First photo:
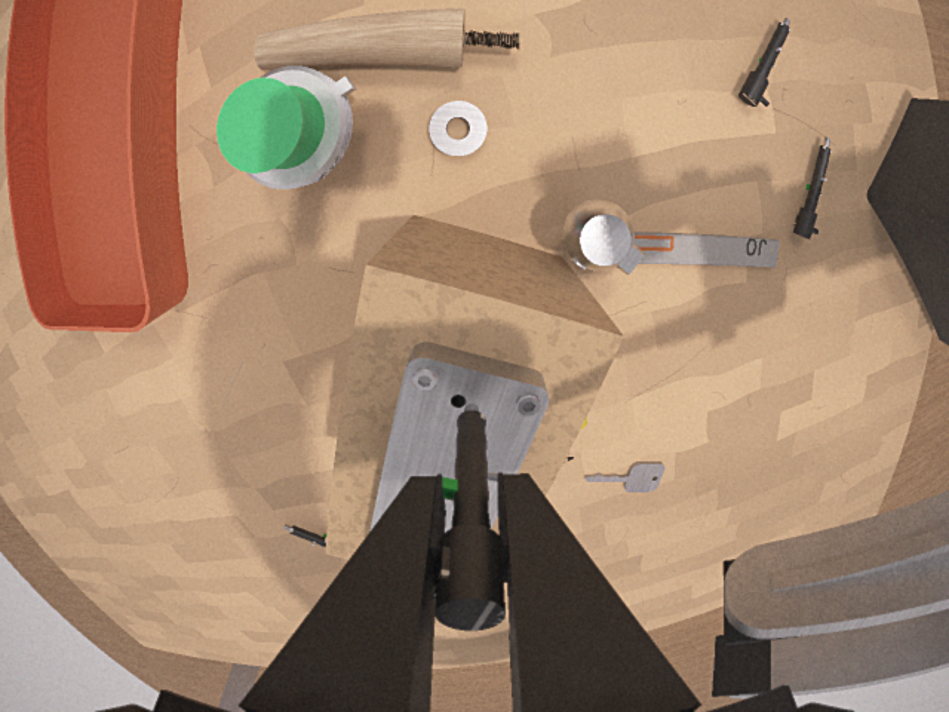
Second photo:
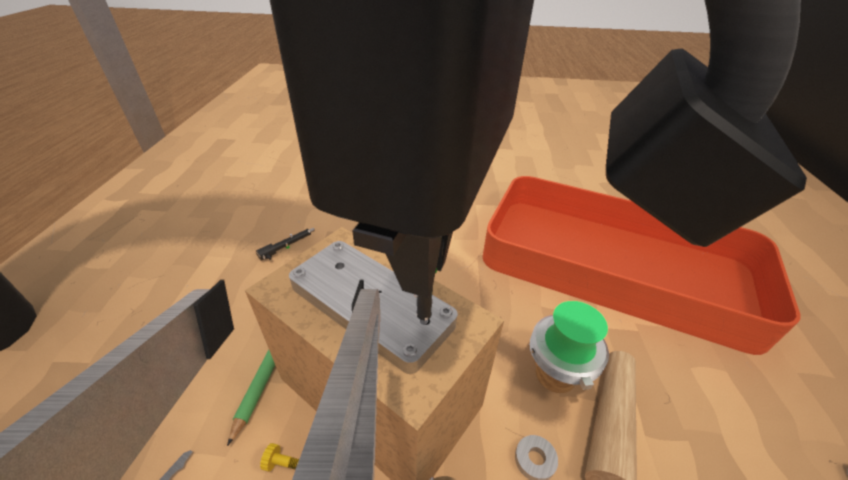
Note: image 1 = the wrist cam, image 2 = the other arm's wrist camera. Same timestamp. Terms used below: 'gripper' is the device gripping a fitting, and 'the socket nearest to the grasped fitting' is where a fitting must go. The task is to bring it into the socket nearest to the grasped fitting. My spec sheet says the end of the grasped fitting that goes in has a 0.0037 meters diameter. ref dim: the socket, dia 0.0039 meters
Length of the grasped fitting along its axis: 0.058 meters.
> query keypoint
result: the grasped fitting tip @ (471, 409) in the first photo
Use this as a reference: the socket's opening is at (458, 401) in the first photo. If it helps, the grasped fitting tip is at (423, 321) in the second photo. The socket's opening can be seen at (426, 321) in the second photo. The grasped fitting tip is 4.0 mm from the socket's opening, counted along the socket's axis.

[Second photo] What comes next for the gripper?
Move the fitting 1.1 mm right and 3.3 mm to the far side. Then guide it straight in.

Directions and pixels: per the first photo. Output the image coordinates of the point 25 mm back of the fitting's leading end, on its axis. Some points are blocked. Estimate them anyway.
(471, 475)

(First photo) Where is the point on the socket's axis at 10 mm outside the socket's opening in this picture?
(457, 423)

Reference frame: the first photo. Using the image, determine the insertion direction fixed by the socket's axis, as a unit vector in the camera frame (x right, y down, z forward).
[0.00, -0.44, 0.90]

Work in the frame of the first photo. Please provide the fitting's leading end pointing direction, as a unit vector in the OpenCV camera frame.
[0.00, -0.45, 0.89]

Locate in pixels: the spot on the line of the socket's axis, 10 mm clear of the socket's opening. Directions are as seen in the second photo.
(426, 308)

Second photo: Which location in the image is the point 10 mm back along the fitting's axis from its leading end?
(424, 308)

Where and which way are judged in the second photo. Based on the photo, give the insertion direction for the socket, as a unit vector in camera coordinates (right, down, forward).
[-0.02, 0.75, 0.66]

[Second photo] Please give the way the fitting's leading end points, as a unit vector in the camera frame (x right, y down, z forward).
[-0.01, 0.75, 0.66]

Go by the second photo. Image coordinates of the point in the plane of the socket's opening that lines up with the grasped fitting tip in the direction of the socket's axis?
(423, 326)

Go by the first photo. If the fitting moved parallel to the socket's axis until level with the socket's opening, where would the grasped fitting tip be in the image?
(471, 401)
